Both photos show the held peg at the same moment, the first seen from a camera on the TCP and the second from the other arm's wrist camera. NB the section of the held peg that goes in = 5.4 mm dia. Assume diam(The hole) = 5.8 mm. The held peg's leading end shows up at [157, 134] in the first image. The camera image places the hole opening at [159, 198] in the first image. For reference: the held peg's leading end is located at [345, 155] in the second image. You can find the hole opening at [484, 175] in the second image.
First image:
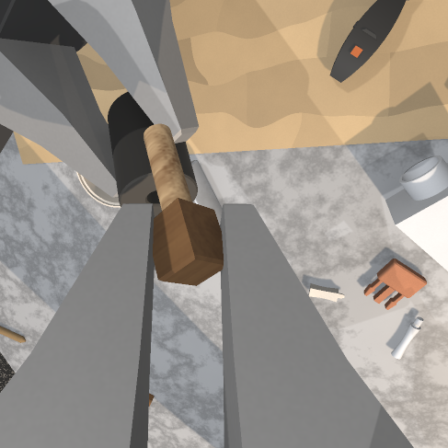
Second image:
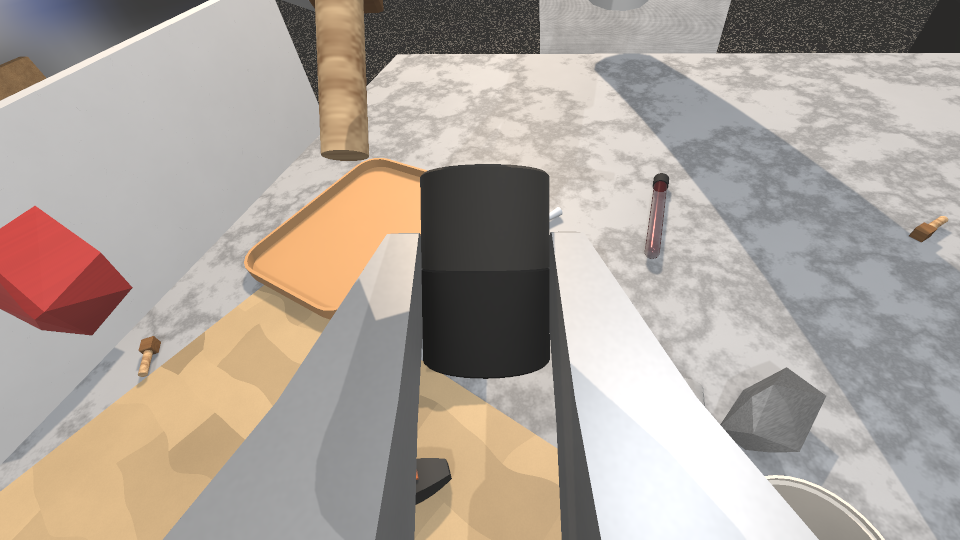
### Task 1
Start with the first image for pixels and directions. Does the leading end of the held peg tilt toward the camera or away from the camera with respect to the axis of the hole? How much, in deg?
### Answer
0°

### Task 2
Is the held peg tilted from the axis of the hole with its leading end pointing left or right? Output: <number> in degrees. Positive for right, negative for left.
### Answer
-2

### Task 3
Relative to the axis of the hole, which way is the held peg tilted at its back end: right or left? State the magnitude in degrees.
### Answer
2° right

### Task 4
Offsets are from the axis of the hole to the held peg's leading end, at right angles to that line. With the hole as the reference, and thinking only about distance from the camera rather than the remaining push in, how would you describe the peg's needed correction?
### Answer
Further from the camera

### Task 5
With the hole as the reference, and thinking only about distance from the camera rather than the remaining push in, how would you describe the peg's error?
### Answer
Closer to the camera than the target
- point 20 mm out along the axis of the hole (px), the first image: [174, 274]
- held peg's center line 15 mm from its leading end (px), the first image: [174, 198]
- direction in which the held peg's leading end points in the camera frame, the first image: [-0.22, -0.85, 0.48]
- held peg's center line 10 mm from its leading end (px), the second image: [342, 69]
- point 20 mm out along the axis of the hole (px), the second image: [483, 38]
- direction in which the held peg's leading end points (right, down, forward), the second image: [0.04, 1.00, 0.01]
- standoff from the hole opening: 0.3 mm
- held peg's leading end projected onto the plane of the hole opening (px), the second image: [345, 158]
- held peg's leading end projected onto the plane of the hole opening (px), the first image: [157, 133]

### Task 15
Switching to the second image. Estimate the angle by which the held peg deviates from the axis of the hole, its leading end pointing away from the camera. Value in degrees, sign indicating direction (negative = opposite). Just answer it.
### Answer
-2

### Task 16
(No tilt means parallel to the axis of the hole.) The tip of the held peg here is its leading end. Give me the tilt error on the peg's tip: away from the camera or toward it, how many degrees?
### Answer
Toward the camera, 2°
